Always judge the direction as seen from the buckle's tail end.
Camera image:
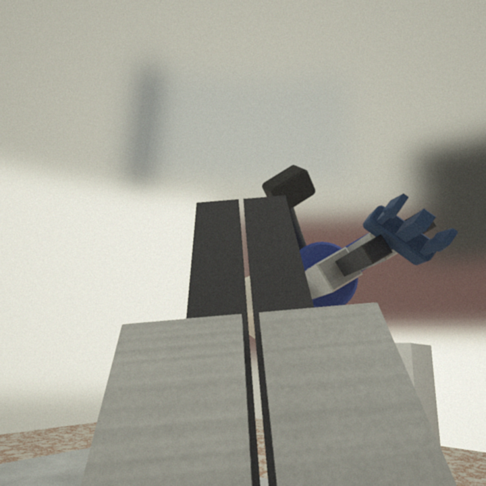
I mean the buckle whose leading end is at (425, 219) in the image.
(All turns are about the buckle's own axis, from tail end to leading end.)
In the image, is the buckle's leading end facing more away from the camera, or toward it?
toward
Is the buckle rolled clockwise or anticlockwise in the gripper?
clockwise
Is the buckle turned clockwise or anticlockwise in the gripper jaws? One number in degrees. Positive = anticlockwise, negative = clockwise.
-22
